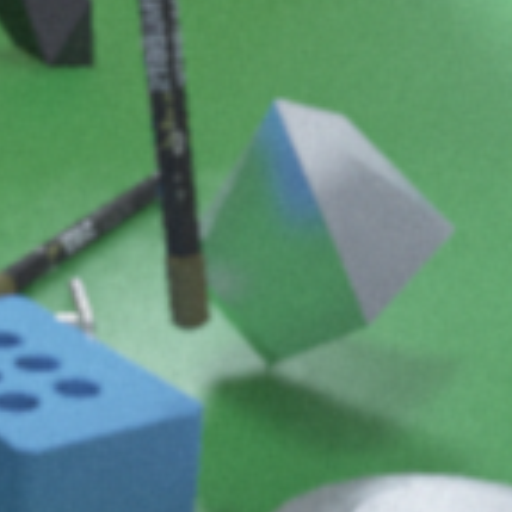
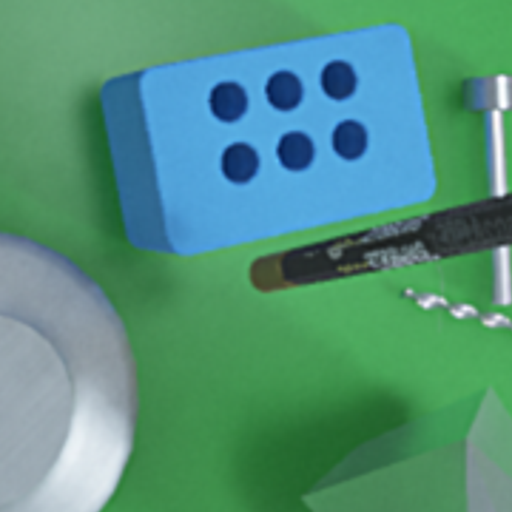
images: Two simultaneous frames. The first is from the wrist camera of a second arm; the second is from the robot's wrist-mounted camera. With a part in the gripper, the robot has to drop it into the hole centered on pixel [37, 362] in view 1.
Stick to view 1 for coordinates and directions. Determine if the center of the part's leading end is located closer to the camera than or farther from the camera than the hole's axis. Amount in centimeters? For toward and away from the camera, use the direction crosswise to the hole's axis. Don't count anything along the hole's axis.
0.0 cm

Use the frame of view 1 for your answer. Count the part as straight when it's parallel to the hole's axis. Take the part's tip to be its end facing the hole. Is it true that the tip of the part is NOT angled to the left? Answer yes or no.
yes

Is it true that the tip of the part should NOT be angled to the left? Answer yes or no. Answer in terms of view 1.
no

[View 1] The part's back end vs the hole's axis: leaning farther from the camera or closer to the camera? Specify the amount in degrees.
2° closer

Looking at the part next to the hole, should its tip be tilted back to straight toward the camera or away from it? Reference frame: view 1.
Its tip should be tilted back toward the camera.

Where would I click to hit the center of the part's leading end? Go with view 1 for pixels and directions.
(191, 324)

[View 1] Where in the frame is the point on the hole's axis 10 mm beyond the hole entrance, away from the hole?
(39, 312)

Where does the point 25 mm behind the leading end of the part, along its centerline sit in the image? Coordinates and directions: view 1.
(177, 196)

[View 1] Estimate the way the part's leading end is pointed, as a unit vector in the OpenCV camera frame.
[0.10, 0.88, 0.46]

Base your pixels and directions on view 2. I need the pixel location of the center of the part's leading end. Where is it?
(263, 274)

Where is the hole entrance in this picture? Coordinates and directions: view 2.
(296, 151)

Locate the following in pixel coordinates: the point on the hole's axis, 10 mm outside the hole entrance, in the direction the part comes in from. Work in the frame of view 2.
(317, 149)

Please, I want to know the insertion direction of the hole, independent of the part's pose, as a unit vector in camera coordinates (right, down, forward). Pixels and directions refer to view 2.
[-0.31, 0.04, 0.95]

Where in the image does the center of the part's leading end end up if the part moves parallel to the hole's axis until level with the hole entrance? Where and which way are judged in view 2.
(245, 271)

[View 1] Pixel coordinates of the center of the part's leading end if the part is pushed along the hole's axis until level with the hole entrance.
(187, 371)

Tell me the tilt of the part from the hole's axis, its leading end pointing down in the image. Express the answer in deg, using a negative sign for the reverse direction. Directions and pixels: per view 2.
10

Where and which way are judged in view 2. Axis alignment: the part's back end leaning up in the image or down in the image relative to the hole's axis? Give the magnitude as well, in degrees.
10° up

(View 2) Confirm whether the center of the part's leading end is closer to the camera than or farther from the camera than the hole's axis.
closer
